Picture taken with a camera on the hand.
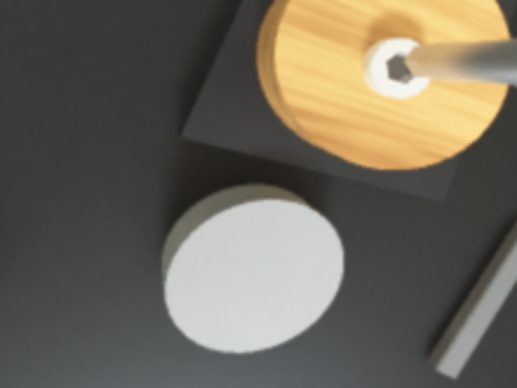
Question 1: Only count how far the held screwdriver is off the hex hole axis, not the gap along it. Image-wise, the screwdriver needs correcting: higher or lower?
Lower
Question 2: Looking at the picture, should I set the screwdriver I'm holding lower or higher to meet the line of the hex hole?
lower
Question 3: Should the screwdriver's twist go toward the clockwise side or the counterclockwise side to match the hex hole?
clockwise
